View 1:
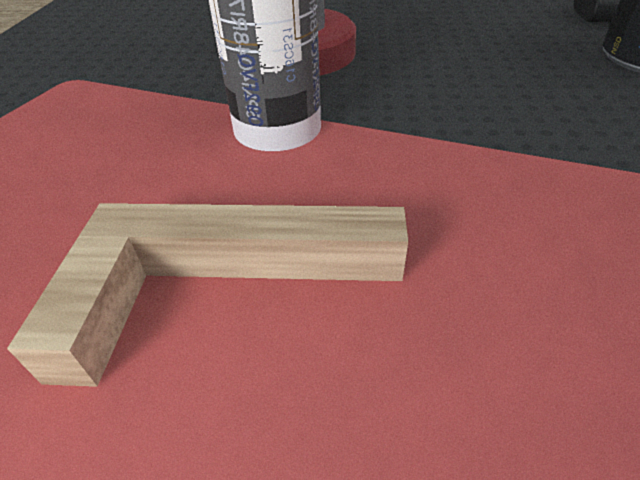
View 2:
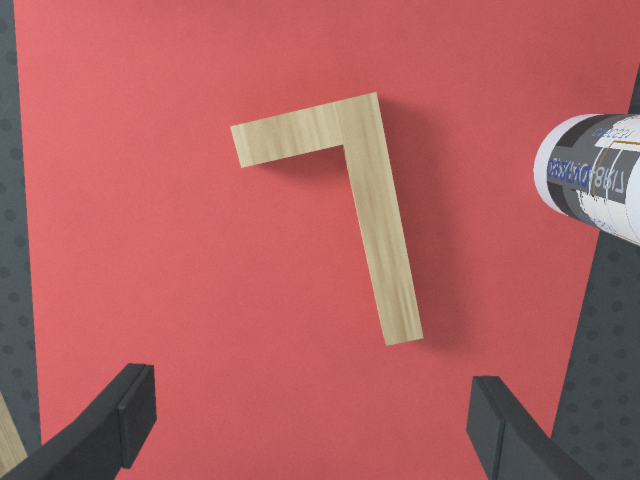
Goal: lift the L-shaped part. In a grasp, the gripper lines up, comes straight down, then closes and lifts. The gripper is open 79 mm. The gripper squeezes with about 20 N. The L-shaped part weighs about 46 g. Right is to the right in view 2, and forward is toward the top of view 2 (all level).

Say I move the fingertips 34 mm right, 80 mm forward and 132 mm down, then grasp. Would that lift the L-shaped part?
No

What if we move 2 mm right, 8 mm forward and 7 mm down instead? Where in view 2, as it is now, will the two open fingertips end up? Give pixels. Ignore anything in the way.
[170, 352] and [472, 362]

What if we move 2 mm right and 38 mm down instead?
[201, 328] and [443, 336]

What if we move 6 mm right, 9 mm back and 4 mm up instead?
[176, 434] and [494, 445]

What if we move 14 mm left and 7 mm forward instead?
[96, 367] and [414, 378]
